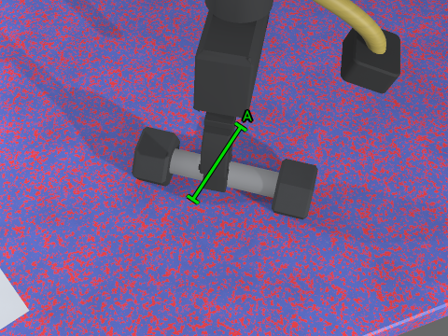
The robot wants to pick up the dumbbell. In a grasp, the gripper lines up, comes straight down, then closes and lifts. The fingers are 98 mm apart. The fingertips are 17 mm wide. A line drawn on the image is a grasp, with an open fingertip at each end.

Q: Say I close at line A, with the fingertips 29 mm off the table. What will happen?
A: It slips out of the fingers as they lift.
